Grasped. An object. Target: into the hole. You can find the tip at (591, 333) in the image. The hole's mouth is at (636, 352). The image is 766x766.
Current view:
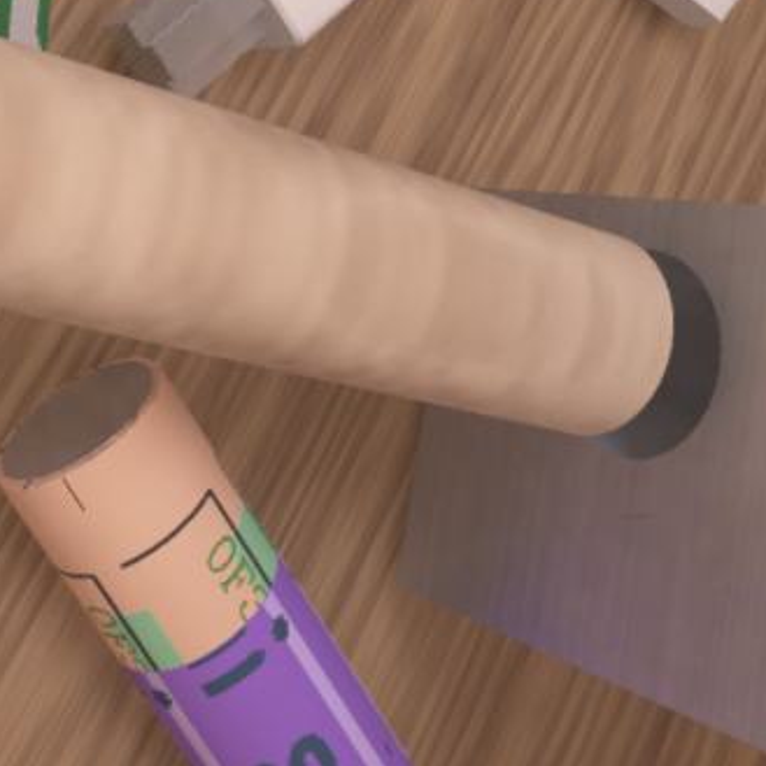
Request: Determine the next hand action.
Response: Swing the object's back end 3 degrees toward the bottom of the picture and 2 degrees away from the viewer, pivoting on its tip. Move the object 1.1 mm toward the bottom of the picture. Then slide it straight in.
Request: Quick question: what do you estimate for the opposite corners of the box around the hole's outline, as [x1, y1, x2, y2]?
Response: [562, 249, 721, 459]
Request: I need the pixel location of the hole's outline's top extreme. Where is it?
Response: (652, 249)
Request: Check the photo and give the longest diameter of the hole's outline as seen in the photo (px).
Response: 210 px
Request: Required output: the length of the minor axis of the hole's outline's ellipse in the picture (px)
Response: 158 px
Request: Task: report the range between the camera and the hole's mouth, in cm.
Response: 17.3 cm
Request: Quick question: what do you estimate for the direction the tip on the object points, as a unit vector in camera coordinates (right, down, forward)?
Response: [0.82, 0.27, 0.51]
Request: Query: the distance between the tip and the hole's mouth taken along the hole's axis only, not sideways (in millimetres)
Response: 6.9 mm
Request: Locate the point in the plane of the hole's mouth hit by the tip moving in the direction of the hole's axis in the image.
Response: (636, 342)
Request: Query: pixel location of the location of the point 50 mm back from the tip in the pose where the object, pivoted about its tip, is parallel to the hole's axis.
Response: (199, 255)
